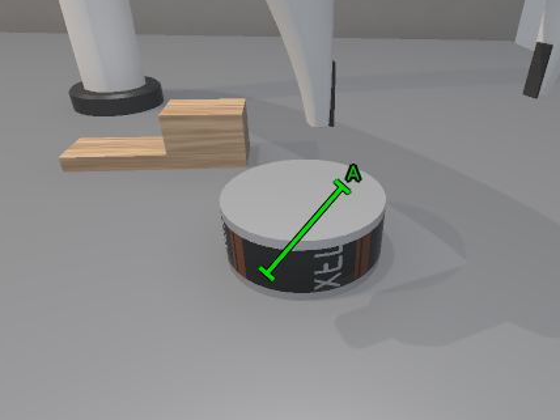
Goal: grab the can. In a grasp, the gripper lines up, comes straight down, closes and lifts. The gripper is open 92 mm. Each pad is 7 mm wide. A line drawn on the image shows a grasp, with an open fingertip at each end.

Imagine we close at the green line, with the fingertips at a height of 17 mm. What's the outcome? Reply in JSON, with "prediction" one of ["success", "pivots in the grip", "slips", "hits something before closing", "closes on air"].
{"prediction": "success"}
